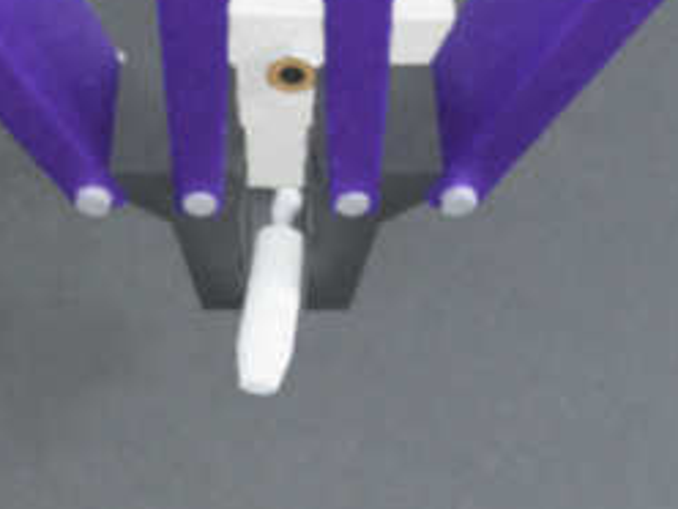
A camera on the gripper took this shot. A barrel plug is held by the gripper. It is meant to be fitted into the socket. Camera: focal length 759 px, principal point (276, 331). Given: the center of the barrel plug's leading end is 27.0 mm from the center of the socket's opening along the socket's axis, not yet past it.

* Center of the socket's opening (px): (291, 75)
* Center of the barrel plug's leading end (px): (288, 192)
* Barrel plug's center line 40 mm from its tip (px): (259, 378)
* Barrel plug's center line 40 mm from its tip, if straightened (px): (282, 381)
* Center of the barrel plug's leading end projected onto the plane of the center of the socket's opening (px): (292, 86)

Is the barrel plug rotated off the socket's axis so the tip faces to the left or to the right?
Right

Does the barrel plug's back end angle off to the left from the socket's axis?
Yes

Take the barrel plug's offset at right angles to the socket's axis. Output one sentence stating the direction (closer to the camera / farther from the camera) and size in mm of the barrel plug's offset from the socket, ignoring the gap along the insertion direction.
The barrel plug is 3.4 mm farther from the camera.

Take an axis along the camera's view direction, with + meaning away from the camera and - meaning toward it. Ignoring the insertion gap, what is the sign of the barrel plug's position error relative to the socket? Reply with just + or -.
+
